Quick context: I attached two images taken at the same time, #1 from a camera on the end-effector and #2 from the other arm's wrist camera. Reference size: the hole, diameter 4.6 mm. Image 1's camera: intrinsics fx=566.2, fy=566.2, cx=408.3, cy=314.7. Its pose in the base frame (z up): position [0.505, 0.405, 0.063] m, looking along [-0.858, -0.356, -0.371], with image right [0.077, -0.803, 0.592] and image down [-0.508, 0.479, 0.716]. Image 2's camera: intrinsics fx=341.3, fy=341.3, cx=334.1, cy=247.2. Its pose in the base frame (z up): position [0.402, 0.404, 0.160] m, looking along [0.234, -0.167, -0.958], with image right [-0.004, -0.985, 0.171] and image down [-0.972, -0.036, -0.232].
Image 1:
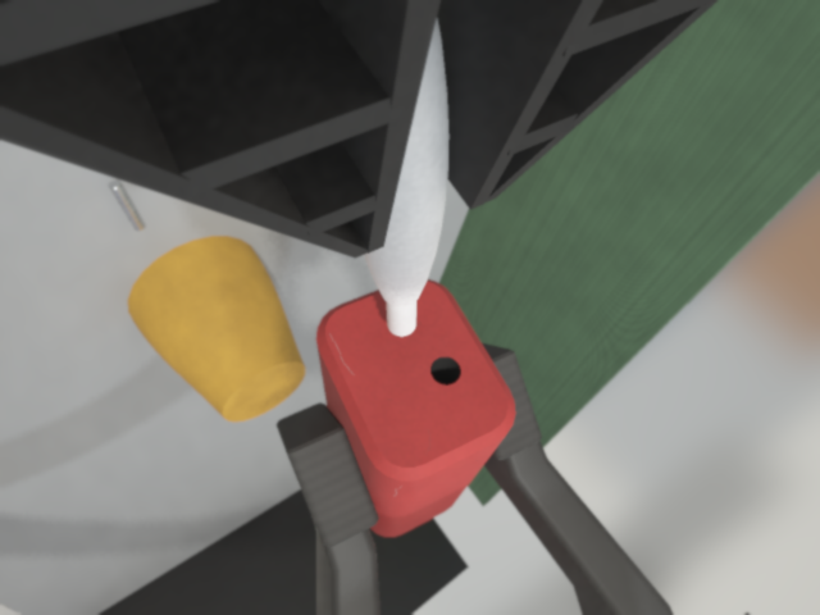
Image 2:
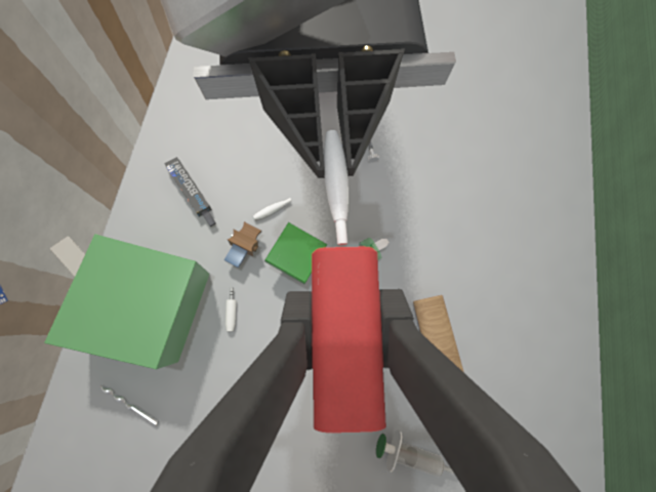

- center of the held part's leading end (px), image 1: (401, 324)
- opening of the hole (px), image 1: (445, 370)
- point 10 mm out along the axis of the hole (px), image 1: (455, 340)
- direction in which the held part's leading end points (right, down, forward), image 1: [0.00, 0.48, 0.88]
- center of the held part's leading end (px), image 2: (342, 244)
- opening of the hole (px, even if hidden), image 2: (354, 252)
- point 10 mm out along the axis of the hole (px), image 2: (353, 226)
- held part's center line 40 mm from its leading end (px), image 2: (333, 152)
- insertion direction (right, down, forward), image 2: [0.02, 0.98, -0.21]
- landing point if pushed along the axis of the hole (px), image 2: (343, 256)
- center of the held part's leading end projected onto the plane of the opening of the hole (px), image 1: (399, 339)
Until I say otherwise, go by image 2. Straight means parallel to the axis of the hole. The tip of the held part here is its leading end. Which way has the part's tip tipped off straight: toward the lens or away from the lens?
Toward the lens, by 2°.
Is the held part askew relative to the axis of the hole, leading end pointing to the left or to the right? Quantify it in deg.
right, 4°
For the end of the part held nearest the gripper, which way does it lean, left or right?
left
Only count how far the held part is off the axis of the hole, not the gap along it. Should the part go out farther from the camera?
No
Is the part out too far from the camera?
Yes
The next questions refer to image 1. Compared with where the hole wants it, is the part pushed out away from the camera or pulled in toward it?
Pushed out
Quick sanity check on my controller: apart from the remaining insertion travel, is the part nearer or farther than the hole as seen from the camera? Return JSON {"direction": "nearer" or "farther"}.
{"direction": "farther"}
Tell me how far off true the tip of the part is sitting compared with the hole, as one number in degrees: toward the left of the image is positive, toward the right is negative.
-4°
